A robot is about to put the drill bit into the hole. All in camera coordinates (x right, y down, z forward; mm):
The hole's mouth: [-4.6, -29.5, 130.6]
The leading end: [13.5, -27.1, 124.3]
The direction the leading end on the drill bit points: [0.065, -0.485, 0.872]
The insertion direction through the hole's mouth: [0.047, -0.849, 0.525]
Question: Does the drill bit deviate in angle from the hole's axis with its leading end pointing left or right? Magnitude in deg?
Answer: Right, 1°

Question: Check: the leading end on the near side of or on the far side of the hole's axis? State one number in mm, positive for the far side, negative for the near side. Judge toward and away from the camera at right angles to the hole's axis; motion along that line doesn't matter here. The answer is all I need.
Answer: -4

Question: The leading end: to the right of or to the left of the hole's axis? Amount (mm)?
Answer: Right, 18 mm

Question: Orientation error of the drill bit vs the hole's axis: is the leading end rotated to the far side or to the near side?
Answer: Far side
